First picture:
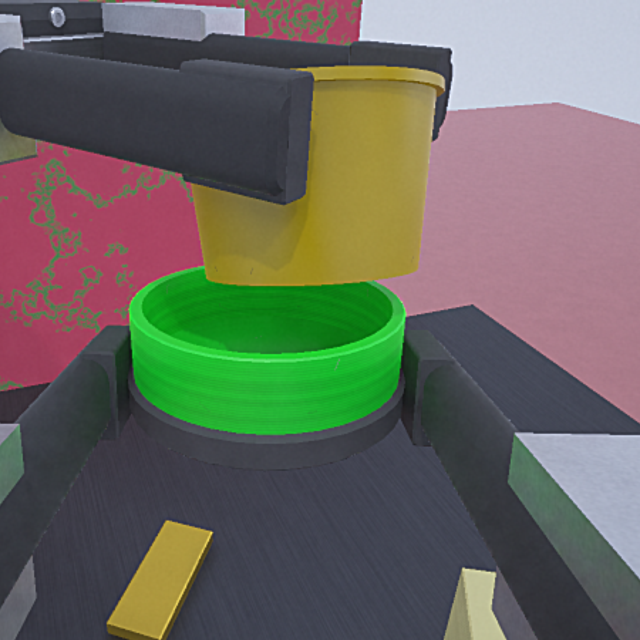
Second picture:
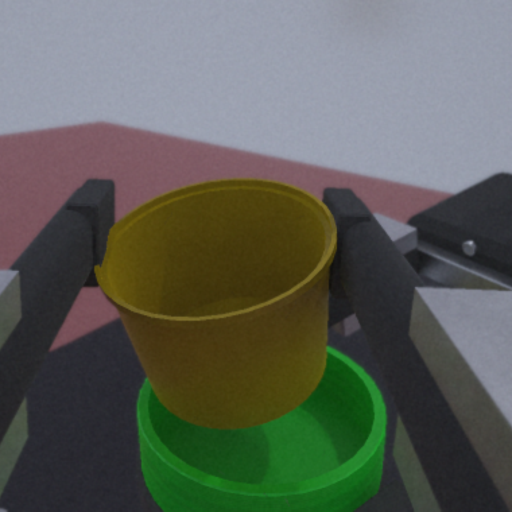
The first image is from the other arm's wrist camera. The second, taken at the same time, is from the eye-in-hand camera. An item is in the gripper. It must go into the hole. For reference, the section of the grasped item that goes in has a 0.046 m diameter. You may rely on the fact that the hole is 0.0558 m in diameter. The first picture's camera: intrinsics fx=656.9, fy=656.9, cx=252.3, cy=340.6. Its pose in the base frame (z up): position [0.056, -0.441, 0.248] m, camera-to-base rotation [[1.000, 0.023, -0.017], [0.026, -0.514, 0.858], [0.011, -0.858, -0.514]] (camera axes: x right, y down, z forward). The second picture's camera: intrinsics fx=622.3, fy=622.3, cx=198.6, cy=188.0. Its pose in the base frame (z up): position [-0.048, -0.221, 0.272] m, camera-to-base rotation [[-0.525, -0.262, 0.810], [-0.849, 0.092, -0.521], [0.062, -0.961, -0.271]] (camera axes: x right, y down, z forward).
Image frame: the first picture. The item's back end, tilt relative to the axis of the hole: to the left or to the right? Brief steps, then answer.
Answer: Leading end at (310, 271)
20 mm back along its center line: (307, 178)
If it were straight, that would be at (314, 179)
The difference has a component of 6.7 px to the left
At about 4.76 px/mm, that's 6.7 / 4.76 = 1.4 mm
Its back end leans asin(1.4 / 20) = 4° that way, so its leading end points to the right
Answer: Left
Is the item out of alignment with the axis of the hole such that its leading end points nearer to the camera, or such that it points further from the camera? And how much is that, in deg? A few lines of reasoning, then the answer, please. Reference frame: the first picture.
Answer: If it were straight, the item would be seen about 72° from end-on
It's seen about 84° from end-on
Its back end leans 84 - 72 = 12° further from the camera, so its leading end points nearer to the camera
Answer: Nearer, 12°
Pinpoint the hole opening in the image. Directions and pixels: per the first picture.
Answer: (267, 300)
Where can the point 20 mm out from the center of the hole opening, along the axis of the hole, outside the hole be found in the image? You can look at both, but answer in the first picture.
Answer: (268, 212)
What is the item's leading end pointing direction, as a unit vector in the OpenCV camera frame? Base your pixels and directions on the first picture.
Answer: [0.05, 0.98, 0.21]
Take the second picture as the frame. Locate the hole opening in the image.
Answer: (259, 397)
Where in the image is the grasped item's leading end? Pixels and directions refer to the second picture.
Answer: (236, 355)
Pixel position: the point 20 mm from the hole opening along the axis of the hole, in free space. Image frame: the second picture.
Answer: (259, 328)
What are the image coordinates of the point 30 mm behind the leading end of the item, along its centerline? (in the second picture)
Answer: (217, 262)
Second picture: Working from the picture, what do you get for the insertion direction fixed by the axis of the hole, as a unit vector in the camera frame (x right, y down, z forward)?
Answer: [0.03, 0.94, 0.34]
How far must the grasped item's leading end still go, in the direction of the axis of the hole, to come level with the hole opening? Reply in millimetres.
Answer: 7.0 mm
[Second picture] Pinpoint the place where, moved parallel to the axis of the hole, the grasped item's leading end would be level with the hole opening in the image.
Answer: (236, 378)
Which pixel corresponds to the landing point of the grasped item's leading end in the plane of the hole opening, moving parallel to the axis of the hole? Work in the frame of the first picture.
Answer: (309, 301)
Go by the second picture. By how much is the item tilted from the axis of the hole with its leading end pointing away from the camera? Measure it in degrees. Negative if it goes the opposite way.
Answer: 10
